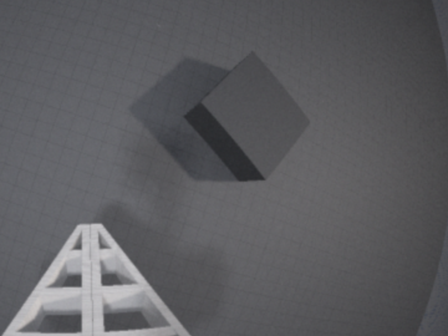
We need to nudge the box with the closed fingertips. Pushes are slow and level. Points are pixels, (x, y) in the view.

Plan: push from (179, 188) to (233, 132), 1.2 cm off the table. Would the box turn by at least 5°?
No
